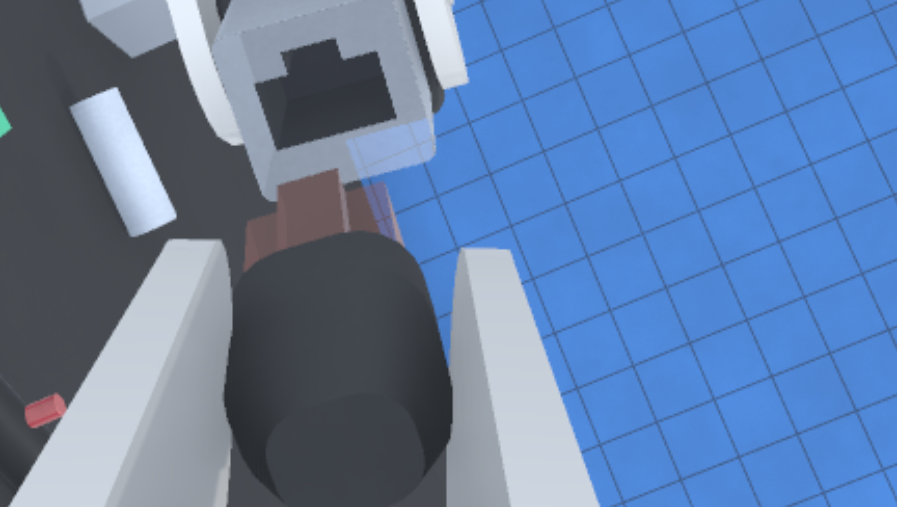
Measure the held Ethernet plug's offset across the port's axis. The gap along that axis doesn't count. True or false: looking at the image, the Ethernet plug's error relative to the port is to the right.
True
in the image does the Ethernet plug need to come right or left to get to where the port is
left
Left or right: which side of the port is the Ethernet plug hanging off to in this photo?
right
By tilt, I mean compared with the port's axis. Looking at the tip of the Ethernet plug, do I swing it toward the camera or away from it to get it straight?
Toward
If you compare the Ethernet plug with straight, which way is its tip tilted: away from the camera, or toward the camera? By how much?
Away from the camera, 2 degrees
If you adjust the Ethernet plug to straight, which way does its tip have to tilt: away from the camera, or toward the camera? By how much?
Toward the camera, 2 degrees
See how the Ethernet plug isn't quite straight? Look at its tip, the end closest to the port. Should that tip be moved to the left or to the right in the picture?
Right
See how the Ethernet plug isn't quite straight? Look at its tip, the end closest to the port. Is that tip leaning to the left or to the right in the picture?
Left
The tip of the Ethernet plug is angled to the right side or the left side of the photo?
It is angled to the left side.
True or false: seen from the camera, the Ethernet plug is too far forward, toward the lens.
False
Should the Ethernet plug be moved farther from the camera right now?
No
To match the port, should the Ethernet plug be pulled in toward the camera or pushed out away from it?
Pulled in
